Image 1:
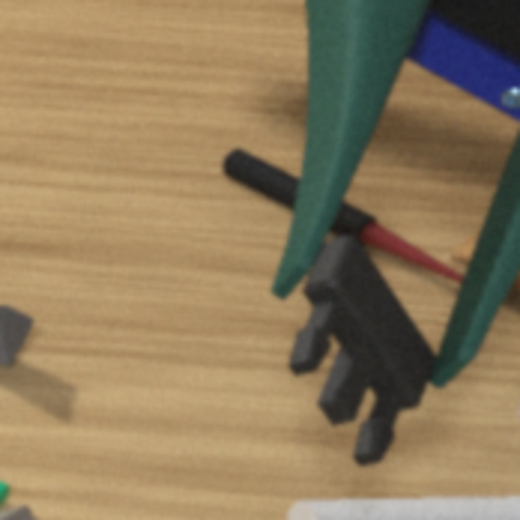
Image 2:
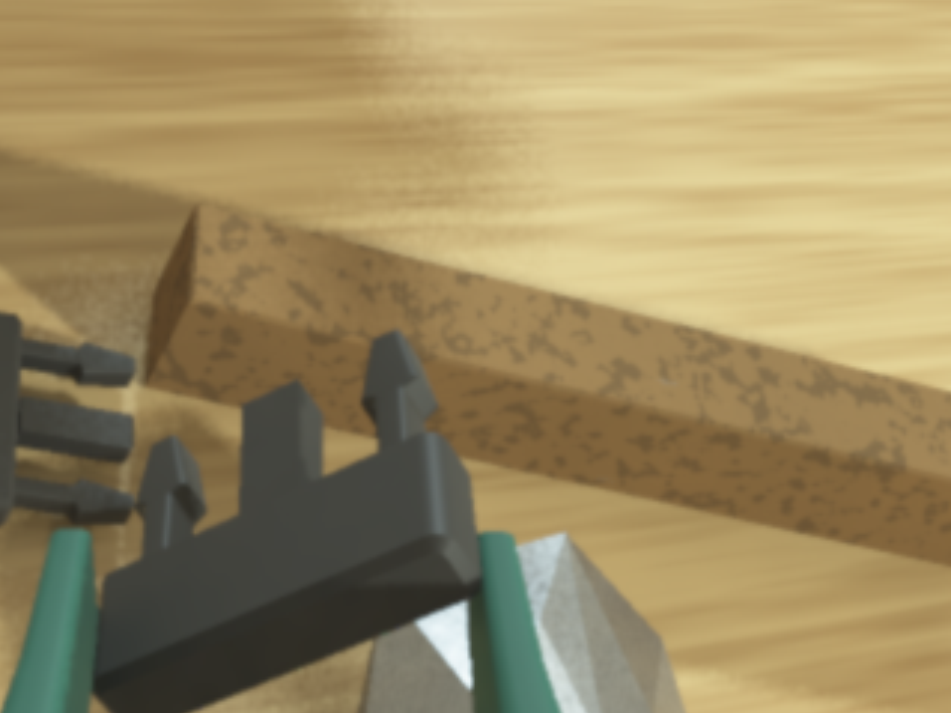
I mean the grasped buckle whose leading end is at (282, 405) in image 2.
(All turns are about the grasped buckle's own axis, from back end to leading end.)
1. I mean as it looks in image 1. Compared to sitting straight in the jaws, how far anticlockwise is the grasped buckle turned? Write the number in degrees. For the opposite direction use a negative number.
-30
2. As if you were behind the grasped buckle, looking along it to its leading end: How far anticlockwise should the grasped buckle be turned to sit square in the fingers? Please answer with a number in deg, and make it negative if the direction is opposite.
-30
